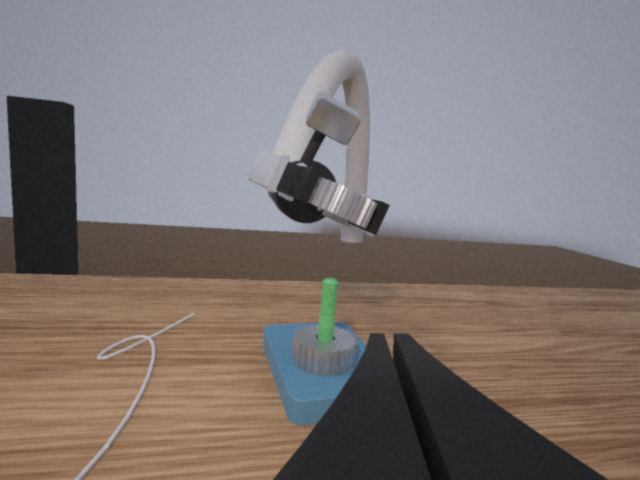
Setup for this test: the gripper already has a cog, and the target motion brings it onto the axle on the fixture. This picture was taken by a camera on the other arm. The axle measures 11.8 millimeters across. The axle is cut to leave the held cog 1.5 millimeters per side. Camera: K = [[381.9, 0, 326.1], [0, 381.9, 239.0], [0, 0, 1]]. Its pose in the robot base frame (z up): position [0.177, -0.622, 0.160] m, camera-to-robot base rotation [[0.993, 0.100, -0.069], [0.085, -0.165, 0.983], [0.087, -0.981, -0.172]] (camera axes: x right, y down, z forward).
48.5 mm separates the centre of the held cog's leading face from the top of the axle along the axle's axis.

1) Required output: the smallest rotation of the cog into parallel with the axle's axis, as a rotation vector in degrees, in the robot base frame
[8, -19, 0]
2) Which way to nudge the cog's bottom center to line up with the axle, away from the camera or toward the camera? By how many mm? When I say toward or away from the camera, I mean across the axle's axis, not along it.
Hard to tell from this view: probably between 4 mm toward and 7 mm away. A closer look or another angle would help.
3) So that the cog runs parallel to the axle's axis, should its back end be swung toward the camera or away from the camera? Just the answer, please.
toward
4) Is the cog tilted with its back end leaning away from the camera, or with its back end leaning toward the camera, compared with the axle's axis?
away
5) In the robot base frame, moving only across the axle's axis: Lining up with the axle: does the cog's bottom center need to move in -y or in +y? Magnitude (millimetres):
Can't tell exactly from this view: probably between 8 mm -y and 3 mm +y. A closer look or another angle would help.
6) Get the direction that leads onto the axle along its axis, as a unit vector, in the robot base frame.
[0.00, 0.00, -1.00]
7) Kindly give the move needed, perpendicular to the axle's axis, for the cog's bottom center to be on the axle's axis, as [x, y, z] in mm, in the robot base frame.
[1.2, 0.6, 0.0]
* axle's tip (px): [330, 279]
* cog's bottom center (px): [335, 214]
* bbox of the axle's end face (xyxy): [325, 277, 336, 280]
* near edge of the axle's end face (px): [330, 280]
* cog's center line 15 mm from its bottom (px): [343, 195]
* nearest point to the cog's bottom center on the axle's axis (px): [336, 214]
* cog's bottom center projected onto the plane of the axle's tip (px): [329, 279]
